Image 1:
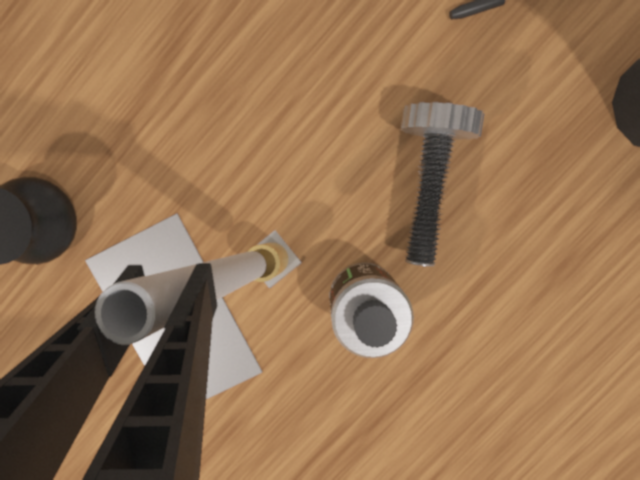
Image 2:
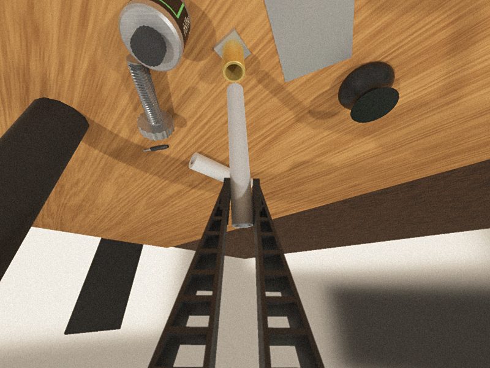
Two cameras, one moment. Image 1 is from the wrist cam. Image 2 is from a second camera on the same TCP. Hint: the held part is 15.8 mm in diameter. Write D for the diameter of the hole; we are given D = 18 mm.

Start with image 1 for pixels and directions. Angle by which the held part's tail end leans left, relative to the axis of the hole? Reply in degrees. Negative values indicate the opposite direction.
0
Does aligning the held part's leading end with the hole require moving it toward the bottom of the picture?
Yes
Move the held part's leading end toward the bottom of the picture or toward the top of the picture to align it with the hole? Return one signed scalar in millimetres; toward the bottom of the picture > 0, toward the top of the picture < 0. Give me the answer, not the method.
1
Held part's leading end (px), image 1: [251, 265]
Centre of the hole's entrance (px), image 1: [261, 263]
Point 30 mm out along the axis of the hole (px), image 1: [249, 268]
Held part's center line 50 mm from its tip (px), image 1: [224, 275]
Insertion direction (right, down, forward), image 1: [0.10, 0.00, 1.00]
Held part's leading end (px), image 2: [235, 90]
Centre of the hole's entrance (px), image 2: [234, 72]
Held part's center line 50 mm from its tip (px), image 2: [237, 132]
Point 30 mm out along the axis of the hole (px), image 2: [235, 94]
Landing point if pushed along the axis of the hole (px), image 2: [234, 73]
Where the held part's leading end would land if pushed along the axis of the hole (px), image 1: [261, 261]
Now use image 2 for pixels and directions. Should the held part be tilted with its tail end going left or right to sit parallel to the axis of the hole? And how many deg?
0°
